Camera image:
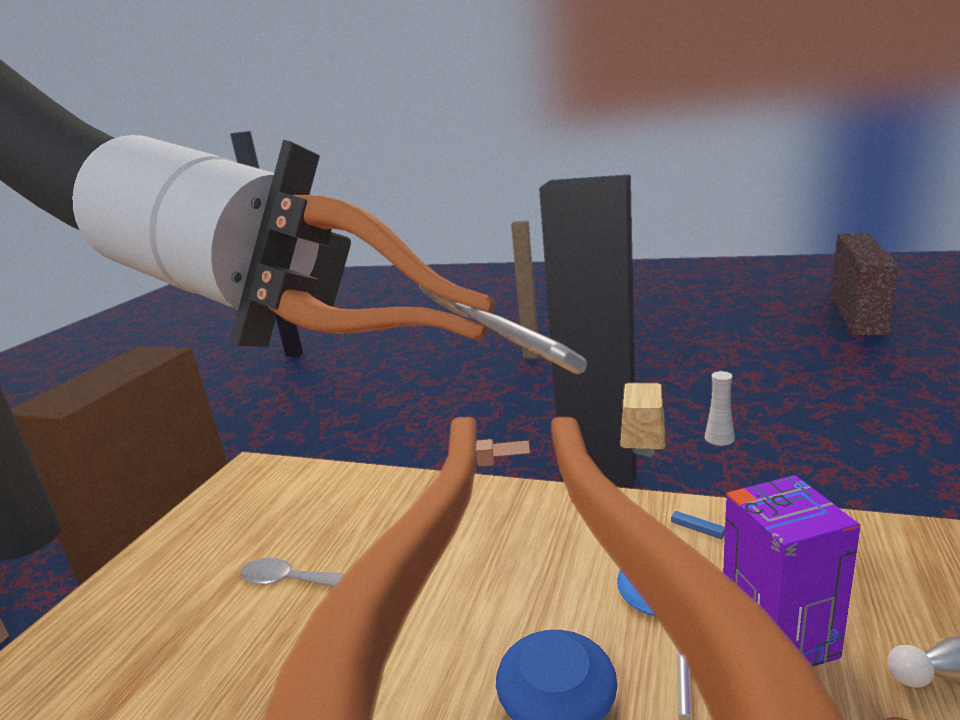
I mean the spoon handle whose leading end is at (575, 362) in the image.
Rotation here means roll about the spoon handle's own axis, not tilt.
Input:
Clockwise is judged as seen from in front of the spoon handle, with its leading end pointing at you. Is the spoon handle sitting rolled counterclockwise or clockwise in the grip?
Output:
clockwise
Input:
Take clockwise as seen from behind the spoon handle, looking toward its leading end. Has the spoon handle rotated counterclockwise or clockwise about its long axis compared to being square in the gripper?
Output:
counterclockwise
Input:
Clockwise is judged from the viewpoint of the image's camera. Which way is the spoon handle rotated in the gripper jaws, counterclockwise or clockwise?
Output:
clockwise
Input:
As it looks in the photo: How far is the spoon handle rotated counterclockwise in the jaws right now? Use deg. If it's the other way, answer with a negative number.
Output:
-14
